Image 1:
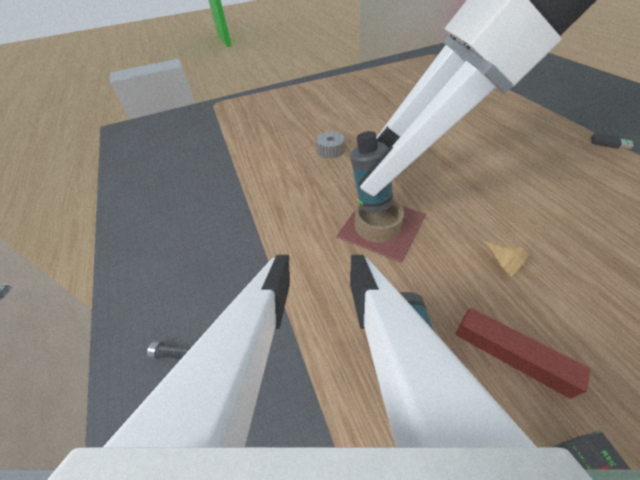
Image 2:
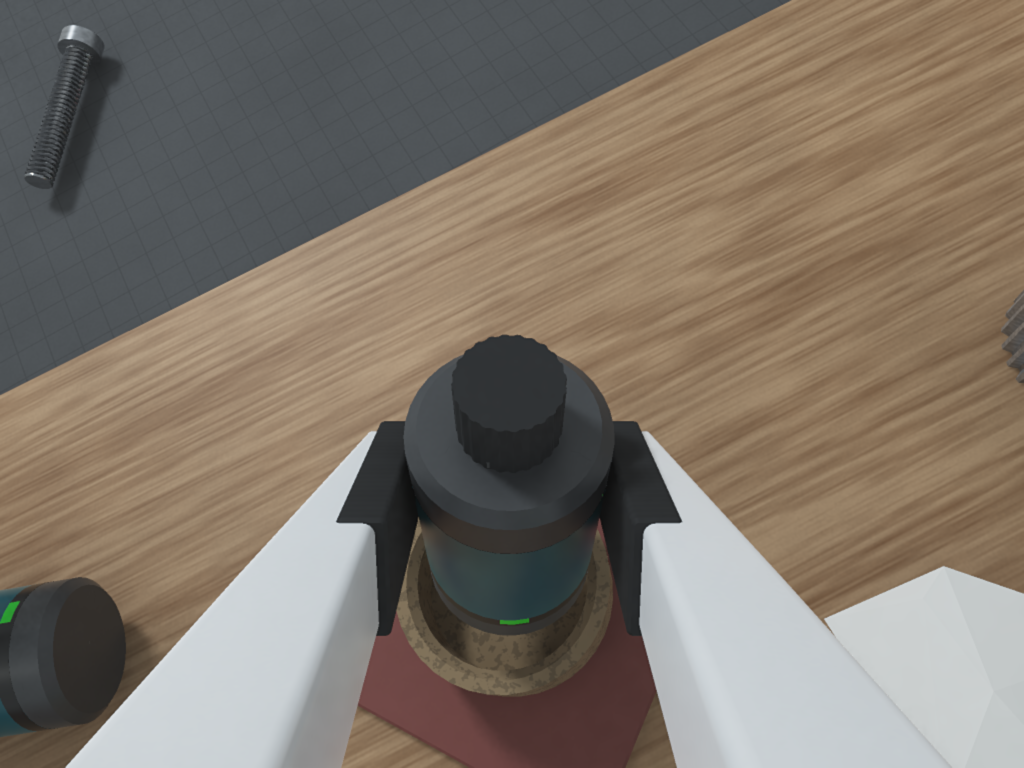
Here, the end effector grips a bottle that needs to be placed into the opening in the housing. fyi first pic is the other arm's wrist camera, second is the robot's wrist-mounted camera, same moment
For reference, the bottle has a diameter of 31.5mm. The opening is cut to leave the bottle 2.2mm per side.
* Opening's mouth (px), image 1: (379, 211)
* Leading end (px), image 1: (376, 204)
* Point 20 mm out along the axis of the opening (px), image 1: (381, 194)
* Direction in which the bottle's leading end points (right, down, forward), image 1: [0.24, 0.74, 0.62]
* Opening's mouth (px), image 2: (500, 578)
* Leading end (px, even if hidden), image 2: (509, 560)
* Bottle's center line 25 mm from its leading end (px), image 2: (509, 509)
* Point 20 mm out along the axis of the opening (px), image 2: (483, 563)
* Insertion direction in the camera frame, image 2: [0.14, 0.35, 0.92]
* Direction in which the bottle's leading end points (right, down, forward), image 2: [0.00, 0.54, 0.84]
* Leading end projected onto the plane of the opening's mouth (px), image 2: (513, 564)
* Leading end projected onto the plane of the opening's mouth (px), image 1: (376, 209)
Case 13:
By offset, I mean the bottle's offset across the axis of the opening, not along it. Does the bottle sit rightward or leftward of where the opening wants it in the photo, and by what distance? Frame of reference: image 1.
Leftward, 3.1 mm
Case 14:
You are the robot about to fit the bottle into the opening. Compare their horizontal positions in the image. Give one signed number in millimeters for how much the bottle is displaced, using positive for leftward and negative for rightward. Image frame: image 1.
+3.1 mm
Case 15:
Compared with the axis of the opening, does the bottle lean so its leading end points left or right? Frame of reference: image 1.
Right
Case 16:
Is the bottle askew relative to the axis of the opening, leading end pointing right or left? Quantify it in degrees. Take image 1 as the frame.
12° right
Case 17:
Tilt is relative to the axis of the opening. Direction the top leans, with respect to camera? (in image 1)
Away from the camera.
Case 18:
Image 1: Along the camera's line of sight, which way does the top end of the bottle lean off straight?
Away from the camera
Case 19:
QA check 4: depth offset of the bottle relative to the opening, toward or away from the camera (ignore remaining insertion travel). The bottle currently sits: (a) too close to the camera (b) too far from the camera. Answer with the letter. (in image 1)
b
